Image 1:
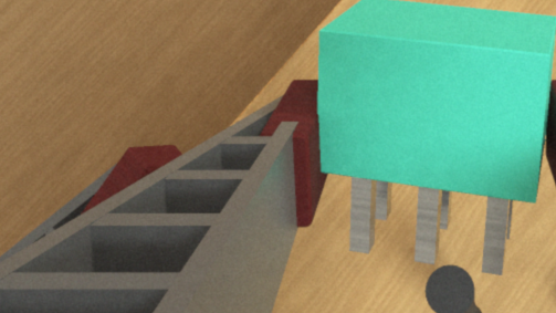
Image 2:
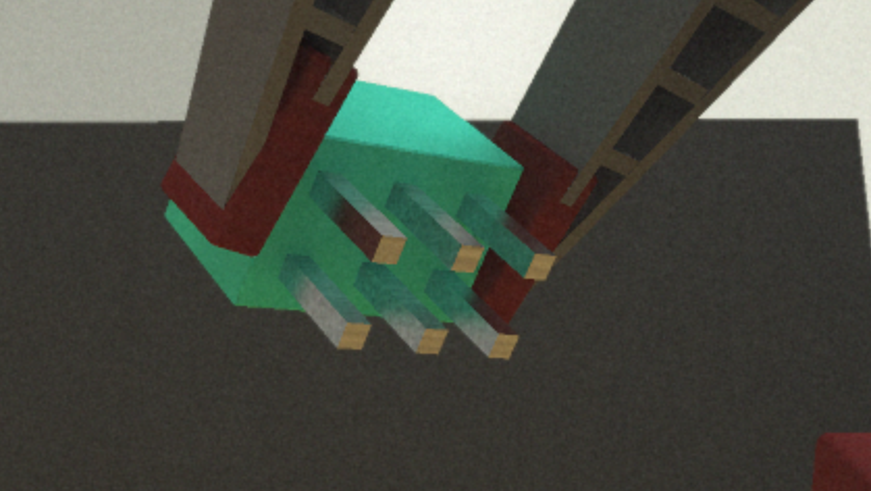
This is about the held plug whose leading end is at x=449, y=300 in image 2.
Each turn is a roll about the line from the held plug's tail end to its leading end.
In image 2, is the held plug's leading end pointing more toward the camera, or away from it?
toward

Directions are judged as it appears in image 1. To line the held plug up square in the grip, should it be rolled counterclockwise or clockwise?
counterclockwise
